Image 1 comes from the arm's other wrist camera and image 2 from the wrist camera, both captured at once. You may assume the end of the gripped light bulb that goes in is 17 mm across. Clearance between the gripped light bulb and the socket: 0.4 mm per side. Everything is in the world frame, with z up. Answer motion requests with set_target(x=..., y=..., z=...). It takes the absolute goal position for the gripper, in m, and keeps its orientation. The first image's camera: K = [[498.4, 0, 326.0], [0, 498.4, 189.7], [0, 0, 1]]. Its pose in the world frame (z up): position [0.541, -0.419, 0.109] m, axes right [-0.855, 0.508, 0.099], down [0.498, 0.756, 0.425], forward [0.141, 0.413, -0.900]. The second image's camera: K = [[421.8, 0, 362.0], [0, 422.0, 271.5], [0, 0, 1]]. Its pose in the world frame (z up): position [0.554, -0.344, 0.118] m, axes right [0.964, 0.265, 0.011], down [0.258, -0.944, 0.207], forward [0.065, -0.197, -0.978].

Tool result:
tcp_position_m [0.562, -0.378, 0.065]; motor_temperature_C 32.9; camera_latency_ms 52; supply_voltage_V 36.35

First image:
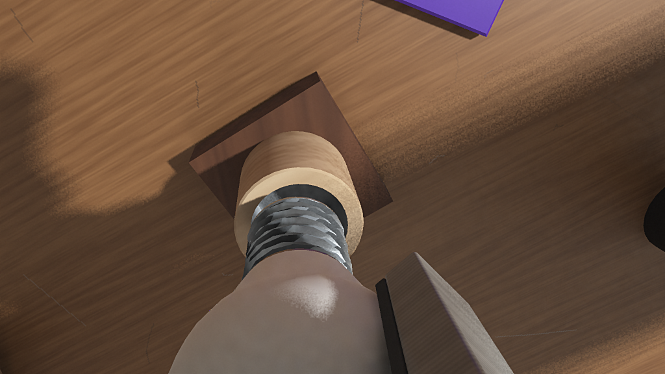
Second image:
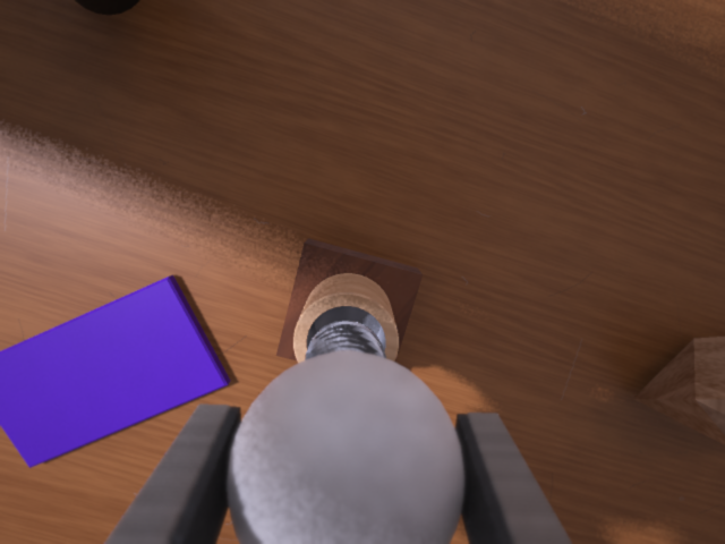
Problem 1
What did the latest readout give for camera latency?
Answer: 52 ms
